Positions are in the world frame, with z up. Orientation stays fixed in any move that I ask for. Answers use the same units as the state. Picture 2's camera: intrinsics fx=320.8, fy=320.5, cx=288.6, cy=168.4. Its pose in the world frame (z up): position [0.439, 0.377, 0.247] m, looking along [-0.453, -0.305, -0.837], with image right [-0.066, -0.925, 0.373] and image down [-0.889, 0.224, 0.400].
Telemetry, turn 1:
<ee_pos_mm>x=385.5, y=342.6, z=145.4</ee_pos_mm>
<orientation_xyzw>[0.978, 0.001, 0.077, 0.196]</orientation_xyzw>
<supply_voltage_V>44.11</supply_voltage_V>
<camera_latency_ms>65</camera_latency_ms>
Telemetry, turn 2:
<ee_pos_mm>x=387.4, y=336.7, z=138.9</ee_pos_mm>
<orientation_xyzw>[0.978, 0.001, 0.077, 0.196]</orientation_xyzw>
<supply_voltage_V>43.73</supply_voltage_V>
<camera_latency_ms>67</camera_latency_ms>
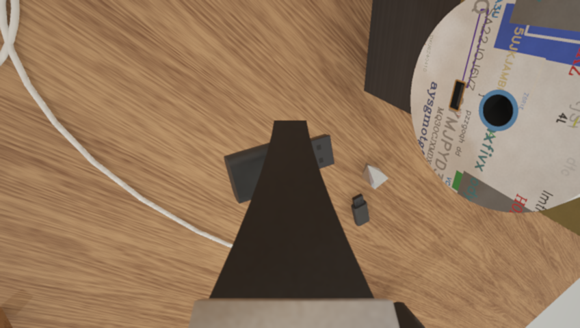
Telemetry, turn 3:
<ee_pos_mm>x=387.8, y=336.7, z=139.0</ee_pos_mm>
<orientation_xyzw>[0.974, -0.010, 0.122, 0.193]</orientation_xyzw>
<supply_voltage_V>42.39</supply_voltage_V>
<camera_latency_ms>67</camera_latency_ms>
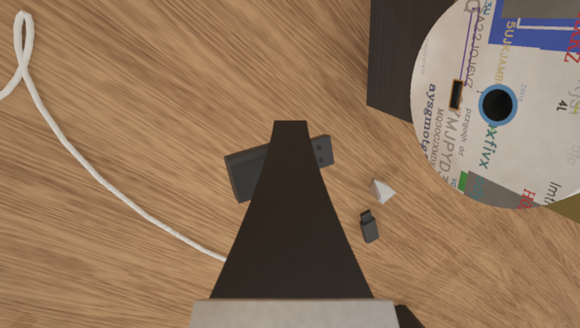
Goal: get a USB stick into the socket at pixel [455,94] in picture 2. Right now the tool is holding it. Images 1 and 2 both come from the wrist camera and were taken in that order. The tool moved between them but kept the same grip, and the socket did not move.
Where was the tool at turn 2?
x=387.4, y=336.7, z=138.9
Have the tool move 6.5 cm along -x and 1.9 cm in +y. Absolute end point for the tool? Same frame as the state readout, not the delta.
x=322.8, y=355.7, z=139.0
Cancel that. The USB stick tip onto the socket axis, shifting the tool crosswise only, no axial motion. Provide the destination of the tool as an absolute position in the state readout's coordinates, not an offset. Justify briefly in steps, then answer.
Now at x=387.8, y=336.7, z=139.0
Move by x=11.6, y=0.0, z=-0.4
x: 387.8 + 11.6 = 399.4
y: 336.7 + 0.0 = 336.7
z: 139.0 - 0.4 = 138.6
Answer: x=399.4, y=336.7, z=138.6
